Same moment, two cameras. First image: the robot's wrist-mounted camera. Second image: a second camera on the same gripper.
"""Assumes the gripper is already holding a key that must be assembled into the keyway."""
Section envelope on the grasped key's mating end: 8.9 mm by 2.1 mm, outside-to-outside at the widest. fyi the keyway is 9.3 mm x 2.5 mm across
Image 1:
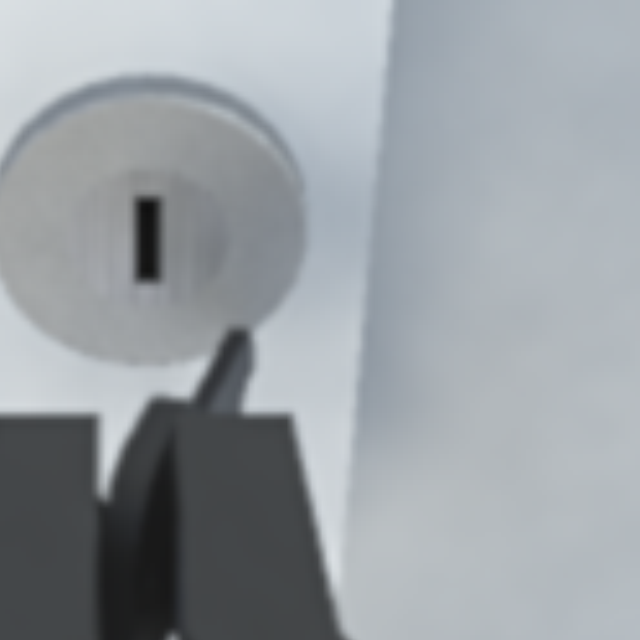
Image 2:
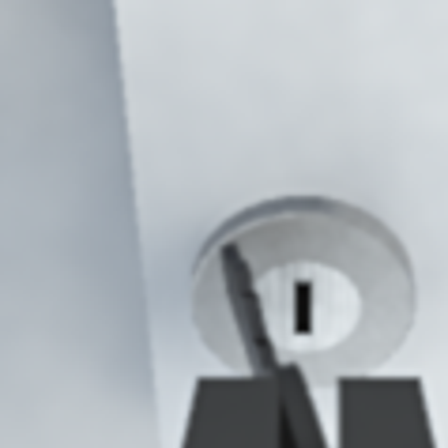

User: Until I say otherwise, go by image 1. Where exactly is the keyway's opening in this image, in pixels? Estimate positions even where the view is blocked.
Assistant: (148, 239)
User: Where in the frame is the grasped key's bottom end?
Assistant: (244, 356)
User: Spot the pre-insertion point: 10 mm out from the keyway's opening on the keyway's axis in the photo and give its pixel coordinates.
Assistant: (148, 302)
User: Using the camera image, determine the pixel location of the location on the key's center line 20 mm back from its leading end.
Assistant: (193, 457)
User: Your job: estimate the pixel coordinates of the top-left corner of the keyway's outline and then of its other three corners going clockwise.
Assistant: (134, 196), (162, 196), (161, 282), (134, 282)
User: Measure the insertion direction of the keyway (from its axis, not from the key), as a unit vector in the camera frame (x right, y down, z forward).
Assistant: [0.00, -0.65, 0.76]
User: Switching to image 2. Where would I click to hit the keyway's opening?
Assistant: (303, 307)
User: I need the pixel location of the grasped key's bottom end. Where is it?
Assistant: (228, 250)
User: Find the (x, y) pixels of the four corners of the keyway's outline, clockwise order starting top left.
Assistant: (293, 279), (313, 279), (312, 335), (293, 335)
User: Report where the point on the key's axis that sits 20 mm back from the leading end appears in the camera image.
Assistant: (268, 372)
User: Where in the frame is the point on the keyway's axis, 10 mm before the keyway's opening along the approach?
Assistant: (302, 358)
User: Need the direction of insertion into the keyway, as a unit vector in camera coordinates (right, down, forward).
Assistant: [0.00, -0.70, 0.72]
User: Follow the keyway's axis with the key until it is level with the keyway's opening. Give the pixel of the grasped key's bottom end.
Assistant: (229, 237)
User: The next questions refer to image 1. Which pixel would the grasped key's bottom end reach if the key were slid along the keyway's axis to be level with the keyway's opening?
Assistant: (243, 339)
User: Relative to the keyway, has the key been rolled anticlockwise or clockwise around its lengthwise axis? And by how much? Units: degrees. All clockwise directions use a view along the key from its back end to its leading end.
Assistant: 0°
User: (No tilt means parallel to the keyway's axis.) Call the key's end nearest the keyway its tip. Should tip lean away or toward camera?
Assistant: toward
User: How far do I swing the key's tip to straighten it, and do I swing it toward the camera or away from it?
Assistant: 11°, toward the camera
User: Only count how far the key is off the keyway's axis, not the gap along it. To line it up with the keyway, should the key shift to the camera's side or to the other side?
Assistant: the camera's side
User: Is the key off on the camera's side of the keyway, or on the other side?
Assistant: the other side
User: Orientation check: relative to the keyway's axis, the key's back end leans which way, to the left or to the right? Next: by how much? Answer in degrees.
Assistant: 15° left
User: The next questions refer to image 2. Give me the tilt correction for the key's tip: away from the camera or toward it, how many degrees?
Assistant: Away from the camera, 9°
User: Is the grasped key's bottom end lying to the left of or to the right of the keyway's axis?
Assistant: Left
